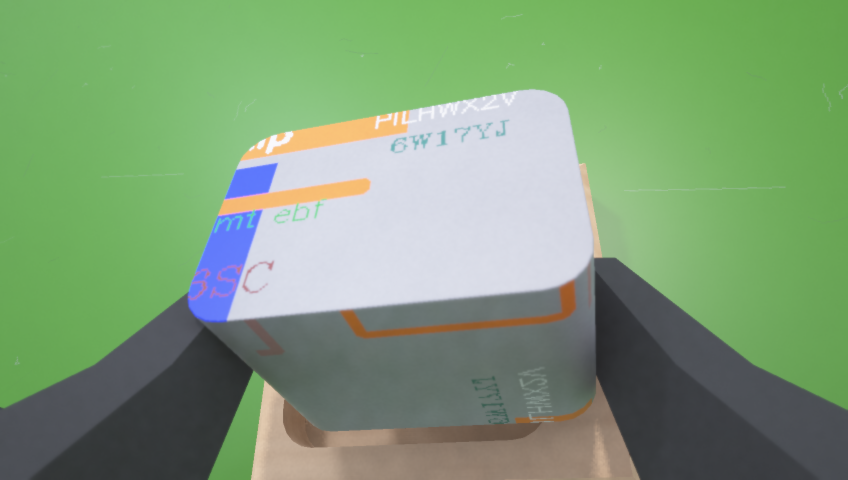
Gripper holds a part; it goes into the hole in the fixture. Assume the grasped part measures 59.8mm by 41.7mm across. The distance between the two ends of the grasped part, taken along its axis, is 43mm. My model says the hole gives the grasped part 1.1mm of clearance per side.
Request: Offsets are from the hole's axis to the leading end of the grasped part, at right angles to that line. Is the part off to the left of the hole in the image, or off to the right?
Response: It's off to the right.

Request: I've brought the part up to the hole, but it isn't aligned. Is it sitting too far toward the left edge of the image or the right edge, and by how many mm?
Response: The right edge, 10.6 mm

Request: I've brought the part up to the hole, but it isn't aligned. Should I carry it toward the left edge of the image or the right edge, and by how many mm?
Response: The left edge, 10.6 mm

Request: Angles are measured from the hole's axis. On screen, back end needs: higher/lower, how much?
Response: Lower, 12°

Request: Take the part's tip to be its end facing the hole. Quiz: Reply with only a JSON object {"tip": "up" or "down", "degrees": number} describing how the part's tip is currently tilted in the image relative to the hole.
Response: {"tip": "down", "degrees": 12}

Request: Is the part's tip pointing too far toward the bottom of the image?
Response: Yes
